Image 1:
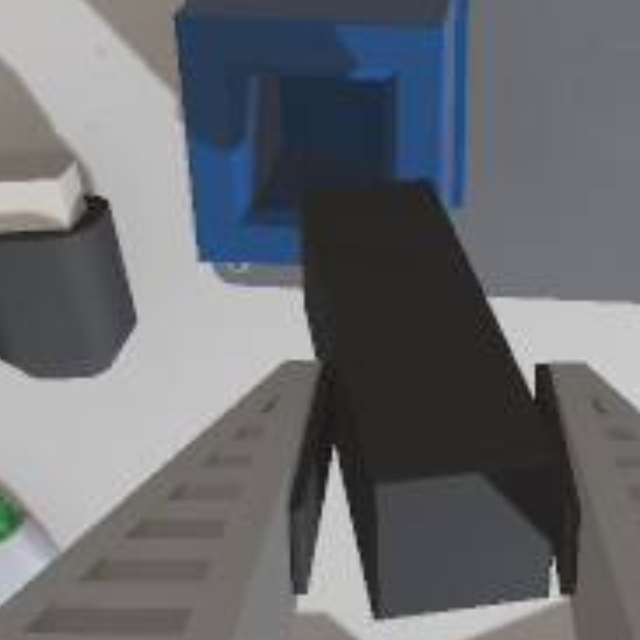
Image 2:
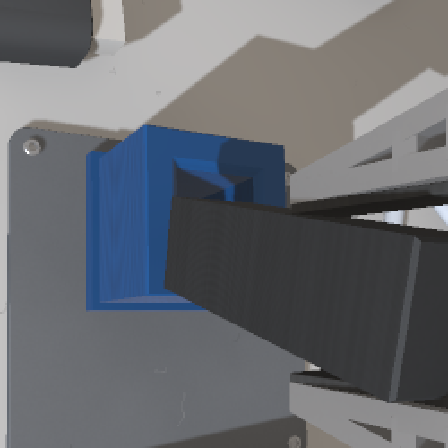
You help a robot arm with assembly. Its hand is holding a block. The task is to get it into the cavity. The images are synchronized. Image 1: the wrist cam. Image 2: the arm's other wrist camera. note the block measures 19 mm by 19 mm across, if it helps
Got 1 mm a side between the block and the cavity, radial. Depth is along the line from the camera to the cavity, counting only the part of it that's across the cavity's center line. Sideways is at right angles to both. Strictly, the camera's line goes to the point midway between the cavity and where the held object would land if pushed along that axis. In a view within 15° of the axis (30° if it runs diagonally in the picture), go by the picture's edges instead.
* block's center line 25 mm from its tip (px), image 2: (269, 262)
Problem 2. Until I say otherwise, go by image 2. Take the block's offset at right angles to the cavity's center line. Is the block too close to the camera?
Yes.
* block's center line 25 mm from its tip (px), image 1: (393, 328)
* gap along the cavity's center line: 10.4 mm
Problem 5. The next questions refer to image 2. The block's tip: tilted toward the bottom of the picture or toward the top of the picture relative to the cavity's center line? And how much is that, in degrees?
14° up
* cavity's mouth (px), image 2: (221, 214)
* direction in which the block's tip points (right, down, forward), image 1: [-0.20, -0.56, 0.80]
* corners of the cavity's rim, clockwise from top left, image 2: (180, 166), (257, 175), (259, 260), (182, 257)
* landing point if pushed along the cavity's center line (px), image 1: (373, 213)
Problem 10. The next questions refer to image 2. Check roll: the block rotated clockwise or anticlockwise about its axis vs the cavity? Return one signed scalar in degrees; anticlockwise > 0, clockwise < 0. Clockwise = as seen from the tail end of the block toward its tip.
0
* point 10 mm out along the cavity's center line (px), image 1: (302, 175)
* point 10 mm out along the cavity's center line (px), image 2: (243, 207)
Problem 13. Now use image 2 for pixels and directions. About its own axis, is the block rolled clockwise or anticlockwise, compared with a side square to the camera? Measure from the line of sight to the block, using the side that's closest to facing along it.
anticlockwise
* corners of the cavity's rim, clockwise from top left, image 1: (238, 78), (382, 83), (384, 219), (248, 213)
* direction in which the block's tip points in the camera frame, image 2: [-0.43, -0.19, 0.88]
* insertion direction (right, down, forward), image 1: [0.06, -0.53, 0.84]
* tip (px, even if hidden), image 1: (365, 241)
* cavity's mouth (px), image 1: (313, 151)
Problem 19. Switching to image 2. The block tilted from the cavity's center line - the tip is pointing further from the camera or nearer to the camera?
further
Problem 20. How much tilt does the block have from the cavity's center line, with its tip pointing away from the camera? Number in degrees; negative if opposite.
7
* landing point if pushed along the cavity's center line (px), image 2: (185, 250)
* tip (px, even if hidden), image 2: (207, 244)
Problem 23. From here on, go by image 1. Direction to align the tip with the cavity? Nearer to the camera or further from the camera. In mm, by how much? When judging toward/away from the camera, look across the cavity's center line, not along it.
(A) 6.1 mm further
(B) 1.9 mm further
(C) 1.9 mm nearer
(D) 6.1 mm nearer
D
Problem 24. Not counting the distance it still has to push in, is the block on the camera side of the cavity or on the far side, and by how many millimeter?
On the far side, 6.1 mm.
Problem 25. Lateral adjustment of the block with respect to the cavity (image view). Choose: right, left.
Left
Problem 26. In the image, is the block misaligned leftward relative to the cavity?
No
